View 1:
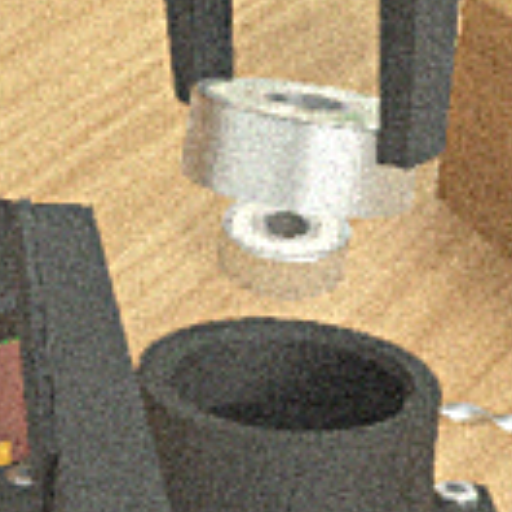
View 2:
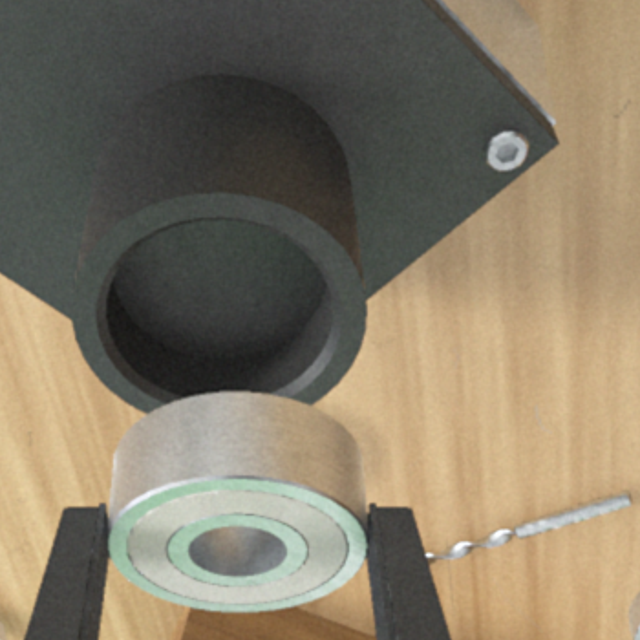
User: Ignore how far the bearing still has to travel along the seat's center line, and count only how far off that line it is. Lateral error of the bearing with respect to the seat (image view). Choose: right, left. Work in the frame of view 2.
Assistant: Right
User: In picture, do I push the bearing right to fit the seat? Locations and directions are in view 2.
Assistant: No
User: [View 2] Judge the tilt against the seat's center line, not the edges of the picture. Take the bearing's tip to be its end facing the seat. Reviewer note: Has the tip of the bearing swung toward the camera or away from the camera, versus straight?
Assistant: The tip has swung 9° toward the camera.
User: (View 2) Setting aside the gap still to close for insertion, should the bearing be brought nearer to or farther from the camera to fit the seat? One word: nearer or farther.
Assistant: nearer
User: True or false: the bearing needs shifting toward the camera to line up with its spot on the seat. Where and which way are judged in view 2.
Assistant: True
